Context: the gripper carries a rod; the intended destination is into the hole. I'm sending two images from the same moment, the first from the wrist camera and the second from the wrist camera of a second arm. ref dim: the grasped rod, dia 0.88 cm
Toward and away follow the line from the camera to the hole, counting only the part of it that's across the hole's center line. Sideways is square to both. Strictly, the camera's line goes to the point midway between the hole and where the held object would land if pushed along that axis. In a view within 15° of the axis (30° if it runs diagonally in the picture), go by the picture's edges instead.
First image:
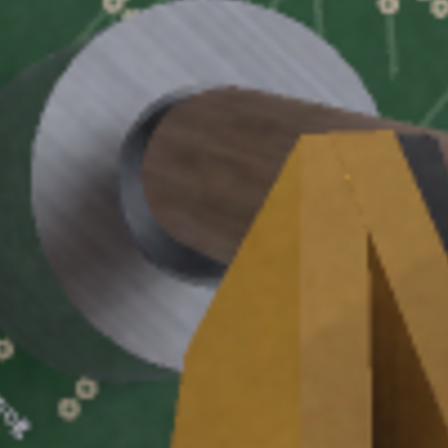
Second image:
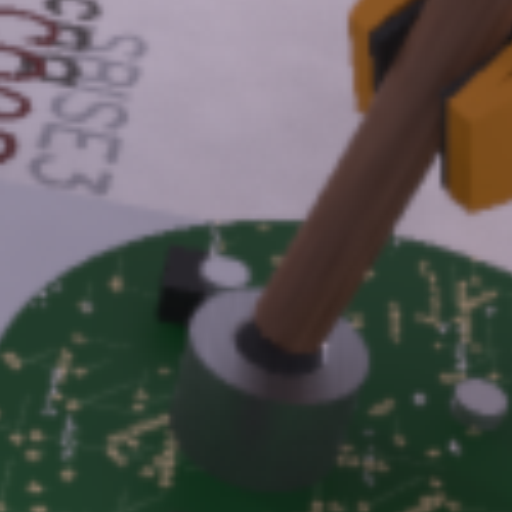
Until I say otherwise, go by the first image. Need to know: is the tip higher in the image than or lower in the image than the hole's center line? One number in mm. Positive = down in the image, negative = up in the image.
-1

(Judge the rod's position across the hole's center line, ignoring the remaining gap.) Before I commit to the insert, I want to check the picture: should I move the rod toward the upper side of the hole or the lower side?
Move it toward the lower side in the picture.

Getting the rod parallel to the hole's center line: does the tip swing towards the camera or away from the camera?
Towards

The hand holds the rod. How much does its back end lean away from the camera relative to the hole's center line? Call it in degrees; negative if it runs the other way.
-9.9

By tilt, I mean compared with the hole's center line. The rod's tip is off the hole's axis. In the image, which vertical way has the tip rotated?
Up

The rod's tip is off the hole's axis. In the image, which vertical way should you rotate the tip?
Down
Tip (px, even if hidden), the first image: (221, 168)
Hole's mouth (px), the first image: (214, 185)
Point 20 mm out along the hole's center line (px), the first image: (419, 129)
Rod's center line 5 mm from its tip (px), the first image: (256, 180)
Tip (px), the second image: (284, 331)
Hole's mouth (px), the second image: (280, 343)
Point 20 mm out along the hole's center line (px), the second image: (321, 192)
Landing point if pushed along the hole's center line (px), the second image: (280, 348)
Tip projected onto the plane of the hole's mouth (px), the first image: (201, 174)
